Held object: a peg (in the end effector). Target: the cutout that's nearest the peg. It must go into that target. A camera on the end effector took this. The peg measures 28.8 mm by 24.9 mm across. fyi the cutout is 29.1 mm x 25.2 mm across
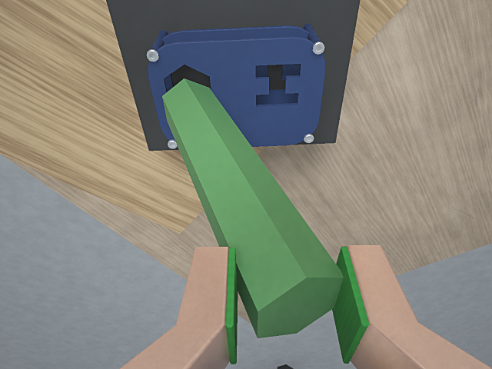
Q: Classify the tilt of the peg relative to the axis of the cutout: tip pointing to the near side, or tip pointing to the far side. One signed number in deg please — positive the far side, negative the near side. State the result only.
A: 8

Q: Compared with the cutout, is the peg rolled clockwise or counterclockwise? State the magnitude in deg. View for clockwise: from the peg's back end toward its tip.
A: Clockwise, 1°

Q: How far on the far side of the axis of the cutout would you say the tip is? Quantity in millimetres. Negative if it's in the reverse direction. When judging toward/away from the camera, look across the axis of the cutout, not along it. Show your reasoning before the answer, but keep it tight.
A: Tip at (187, 104), cutout at (188, 90)
Gap along the axis ≈ 12.7 mm
Pushed straight in, it lands at (190, 93)
Its miss has a component of 2.9 px to the far side
Scale that way ≈ 1.63 px/mm
Offset = 2.9 / 1.63 = 1.8 mm
Final answer: 1.8

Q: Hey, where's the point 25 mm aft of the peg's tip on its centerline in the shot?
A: (200, 127)

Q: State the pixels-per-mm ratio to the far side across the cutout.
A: 1.6

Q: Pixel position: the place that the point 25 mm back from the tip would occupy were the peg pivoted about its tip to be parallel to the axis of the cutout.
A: (182, 129)
